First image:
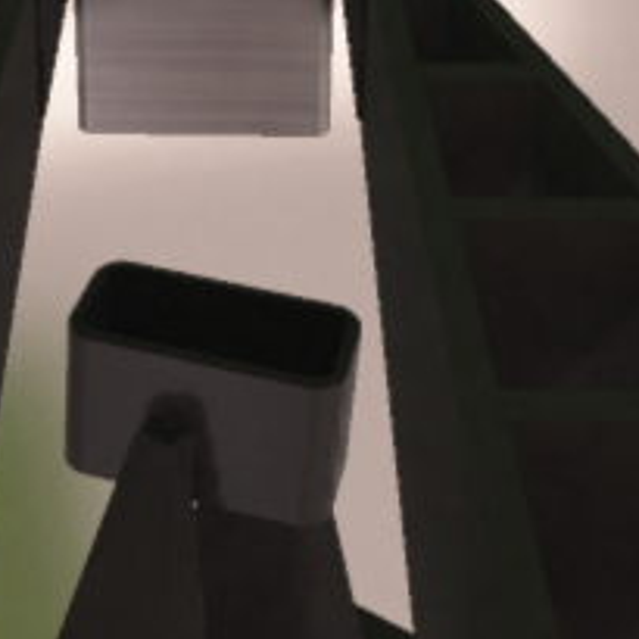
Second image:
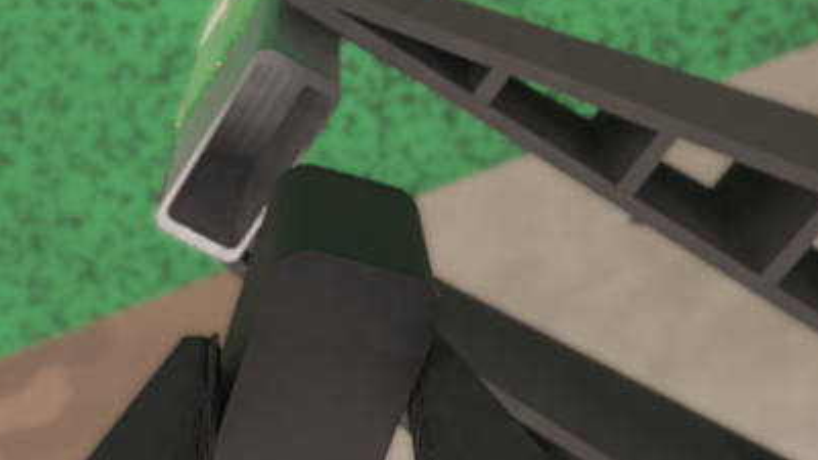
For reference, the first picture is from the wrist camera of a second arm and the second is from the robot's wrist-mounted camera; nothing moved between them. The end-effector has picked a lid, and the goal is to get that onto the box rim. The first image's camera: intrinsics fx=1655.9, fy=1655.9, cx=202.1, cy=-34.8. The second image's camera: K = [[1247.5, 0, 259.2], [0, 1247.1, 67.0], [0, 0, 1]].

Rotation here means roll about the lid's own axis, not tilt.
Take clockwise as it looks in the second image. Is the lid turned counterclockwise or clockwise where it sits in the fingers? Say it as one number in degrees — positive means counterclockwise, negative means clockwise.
-18.2
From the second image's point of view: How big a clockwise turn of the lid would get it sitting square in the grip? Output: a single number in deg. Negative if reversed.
-18.2
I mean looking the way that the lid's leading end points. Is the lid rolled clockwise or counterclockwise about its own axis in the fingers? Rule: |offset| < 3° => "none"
clockwise
